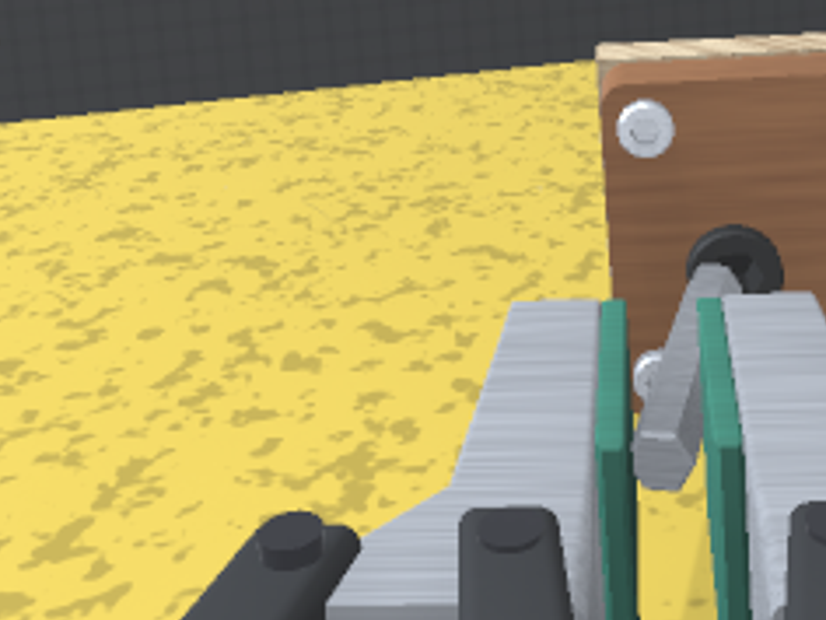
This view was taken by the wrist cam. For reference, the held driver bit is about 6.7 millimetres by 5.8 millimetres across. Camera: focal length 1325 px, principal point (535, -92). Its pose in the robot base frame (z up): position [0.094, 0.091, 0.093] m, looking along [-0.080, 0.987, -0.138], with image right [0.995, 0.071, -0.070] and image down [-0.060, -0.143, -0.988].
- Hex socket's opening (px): (735, 278)
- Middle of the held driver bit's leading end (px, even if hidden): (715, 286)
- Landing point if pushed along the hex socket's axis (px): (713, 277)

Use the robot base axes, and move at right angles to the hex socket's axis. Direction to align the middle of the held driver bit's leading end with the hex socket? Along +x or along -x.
+x

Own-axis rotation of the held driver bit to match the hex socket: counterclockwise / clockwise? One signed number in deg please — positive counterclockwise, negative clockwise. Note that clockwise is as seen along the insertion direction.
0

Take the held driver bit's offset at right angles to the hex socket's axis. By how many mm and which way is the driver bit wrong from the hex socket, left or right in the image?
2.6 mm left

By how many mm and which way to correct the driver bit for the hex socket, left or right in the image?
2.6 mm right

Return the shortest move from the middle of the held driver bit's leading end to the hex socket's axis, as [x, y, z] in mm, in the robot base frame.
[2.7, 0.0, -0.1]

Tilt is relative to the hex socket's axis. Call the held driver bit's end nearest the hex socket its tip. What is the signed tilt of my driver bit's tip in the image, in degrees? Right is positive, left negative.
11°

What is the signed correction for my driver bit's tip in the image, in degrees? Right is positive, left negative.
-11°

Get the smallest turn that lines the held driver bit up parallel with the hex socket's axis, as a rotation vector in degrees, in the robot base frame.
[0, 0, 11]

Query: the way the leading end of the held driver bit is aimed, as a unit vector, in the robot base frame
[0.19, 0.98, -0.01]
